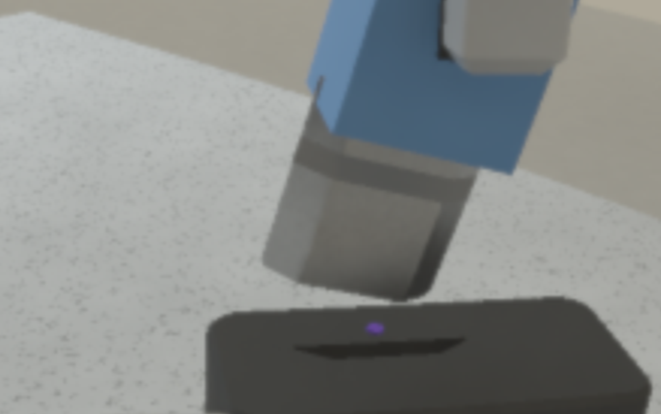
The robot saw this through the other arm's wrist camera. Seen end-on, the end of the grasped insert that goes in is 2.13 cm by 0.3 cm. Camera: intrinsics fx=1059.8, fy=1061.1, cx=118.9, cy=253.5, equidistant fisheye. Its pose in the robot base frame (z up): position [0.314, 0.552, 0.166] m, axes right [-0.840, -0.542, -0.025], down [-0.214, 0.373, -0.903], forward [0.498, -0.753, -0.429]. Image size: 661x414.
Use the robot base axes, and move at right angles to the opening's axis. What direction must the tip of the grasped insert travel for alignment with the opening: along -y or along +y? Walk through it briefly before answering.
Move right ≈ 4.9 mm, along [-0.95, -0.32, 0.00]
Move farther from the camera ≈ 0.9 mm, along [0.32, -0.95, 0.00]
y: 4.9 × -0.32 + 0.9 × -0.95 = -2.4 mm
Final answer: -y

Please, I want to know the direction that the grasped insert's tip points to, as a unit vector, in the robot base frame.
[0.24, 0.07, -0.97]

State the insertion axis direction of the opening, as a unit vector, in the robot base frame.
[0.00, 0.00, -1.00]

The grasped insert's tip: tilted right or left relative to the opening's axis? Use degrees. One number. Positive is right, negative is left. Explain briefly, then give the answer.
Tip at (348, 287)
20 mm back along its center line: (405, 130)
If it were straight, that would be at (359, 120)
The difference has a component of 46.7 px right
At about 9.28 px/mm, that's 46.7 / 9.28 = 5.0 mm
Its tail end leans asin(5.0 / 20) = 14° that way, so its tip points left
Final answer: -14

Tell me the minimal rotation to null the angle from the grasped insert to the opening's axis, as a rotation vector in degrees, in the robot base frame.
[-4, 14, 0]

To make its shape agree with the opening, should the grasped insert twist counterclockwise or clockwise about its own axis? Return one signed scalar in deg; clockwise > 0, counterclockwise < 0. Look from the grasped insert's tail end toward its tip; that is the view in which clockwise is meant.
0
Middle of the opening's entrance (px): (384, 349)
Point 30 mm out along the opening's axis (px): (406, 105)
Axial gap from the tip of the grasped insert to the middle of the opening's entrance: 8.2 mm
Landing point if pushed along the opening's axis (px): (343, 349)
